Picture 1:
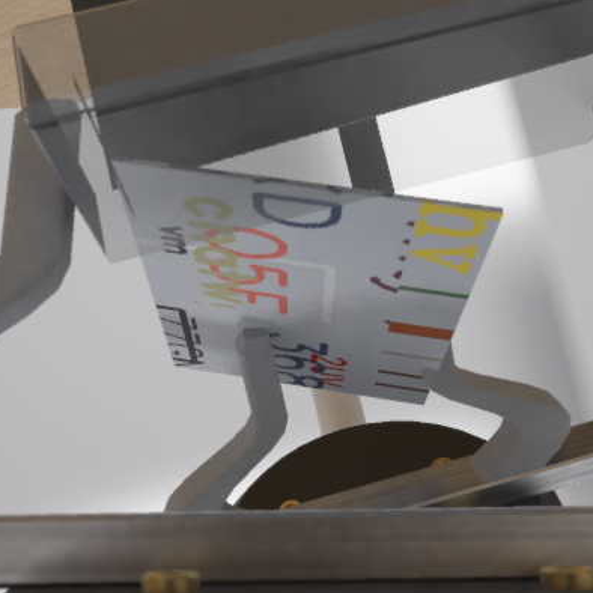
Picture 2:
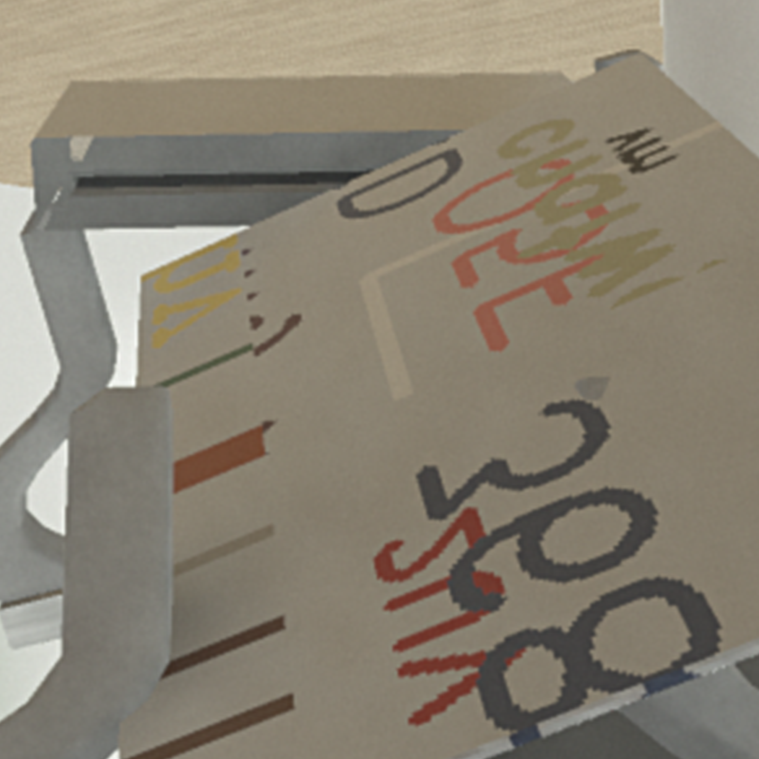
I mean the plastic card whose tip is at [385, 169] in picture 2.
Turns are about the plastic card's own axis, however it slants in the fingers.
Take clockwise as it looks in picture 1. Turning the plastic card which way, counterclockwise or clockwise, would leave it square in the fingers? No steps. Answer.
counterclockwise
